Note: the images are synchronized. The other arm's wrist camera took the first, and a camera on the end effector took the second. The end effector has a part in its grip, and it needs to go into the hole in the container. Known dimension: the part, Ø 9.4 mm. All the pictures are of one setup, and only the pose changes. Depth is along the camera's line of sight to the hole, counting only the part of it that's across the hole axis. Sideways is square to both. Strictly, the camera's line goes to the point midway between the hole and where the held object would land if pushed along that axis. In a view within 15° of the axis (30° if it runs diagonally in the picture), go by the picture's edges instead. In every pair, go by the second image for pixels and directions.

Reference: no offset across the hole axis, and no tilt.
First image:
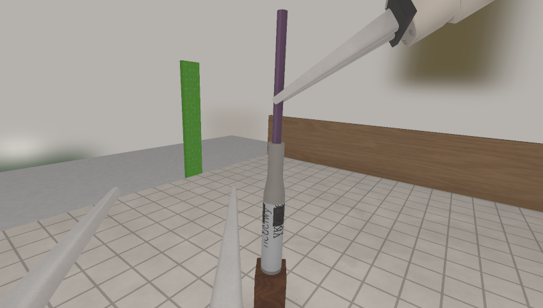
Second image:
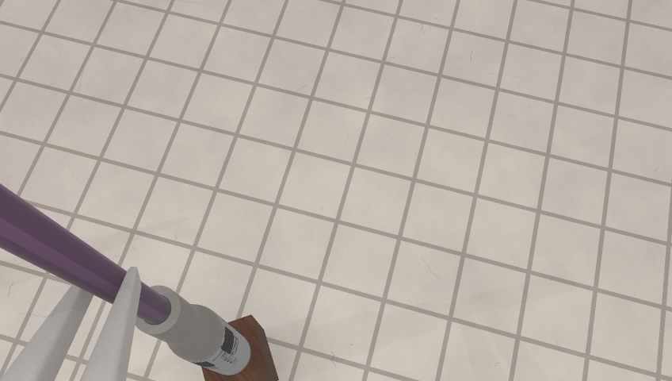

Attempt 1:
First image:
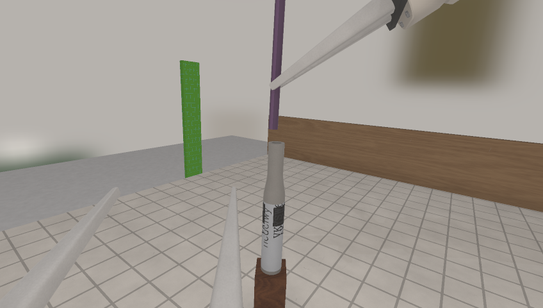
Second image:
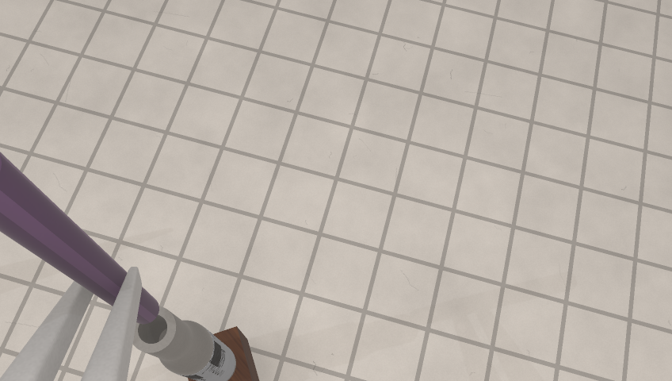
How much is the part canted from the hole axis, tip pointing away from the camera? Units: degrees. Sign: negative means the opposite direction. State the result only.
+2
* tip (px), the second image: (144, 309)
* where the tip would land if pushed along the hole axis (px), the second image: (154, 316)
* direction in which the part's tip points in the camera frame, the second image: [-0.08, 0.36, 0.93]
